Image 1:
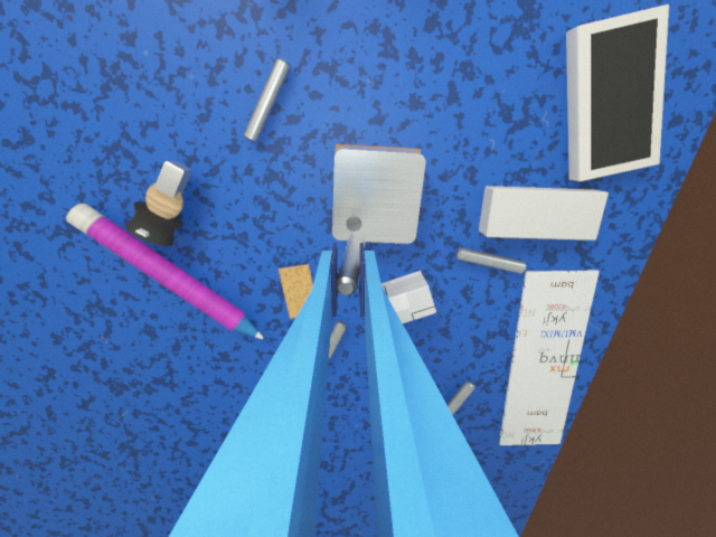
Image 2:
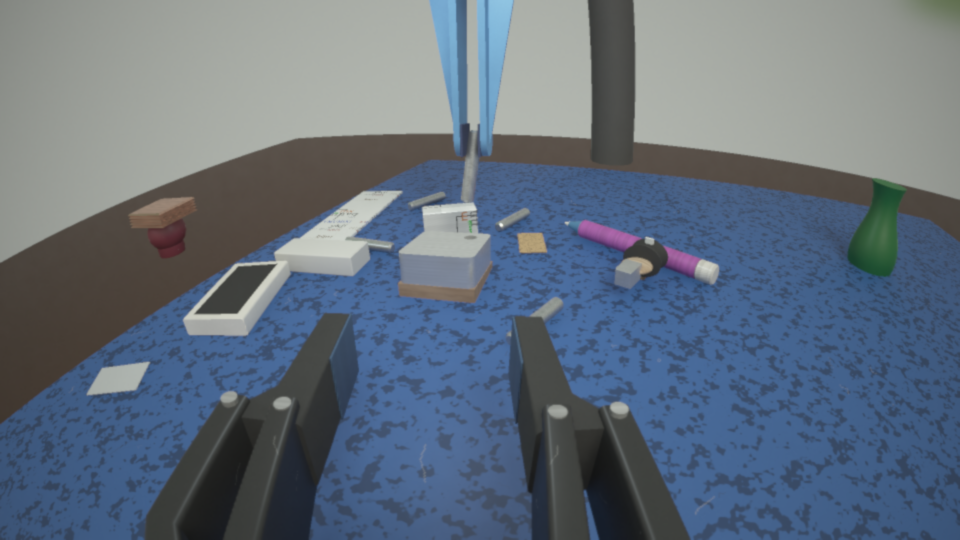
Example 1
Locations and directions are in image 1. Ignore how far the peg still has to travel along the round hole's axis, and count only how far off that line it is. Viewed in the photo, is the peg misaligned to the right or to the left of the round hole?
Right
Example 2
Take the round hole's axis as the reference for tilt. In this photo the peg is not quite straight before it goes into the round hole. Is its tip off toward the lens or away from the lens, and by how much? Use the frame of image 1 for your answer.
Toward the lens, 6°
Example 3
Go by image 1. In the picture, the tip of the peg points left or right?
right
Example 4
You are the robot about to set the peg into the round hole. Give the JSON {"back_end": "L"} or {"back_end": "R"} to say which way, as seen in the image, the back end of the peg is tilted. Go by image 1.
{"back_end": "L"}
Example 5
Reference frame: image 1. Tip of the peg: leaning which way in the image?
Right
